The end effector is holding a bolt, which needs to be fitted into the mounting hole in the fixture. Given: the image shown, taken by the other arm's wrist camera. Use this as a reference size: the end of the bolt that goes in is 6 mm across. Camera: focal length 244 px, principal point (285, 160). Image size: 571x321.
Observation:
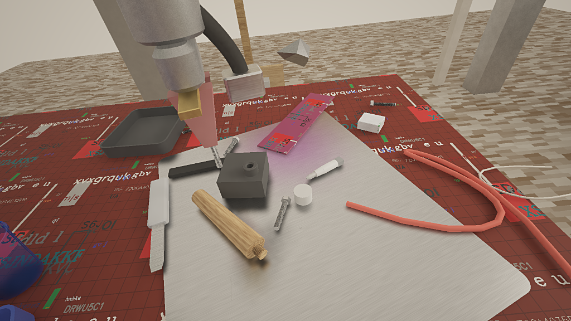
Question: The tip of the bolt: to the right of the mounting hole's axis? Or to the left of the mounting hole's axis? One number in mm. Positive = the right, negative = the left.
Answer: -31
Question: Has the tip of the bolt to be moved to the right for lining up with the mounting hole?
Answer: Yes
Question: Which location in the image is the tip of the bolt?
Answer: (219, 166)
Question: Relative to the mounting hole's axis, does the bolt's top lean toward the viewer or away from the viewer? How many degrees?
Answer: 2.8 degrees away
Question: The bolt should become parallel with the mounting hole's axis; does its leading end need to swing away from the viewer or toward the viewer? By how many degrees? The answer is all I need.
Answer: 2.8 degrees away
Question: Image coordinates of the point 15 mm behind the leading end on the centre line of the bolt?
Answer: (216, 155)
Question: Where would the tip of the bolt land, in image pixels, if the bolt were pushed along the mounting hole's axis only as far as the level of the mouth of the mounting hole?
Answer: (220, 167)
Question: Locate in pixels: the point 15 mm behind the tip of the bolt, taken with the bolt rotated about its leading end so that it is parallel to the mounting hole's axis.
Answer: (216, 155)
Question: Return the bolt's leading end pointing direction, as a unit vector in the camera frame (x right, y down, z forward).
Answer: [0.10, 0.78, 0.61]
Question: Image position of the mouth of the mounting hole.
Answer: (249, 165)
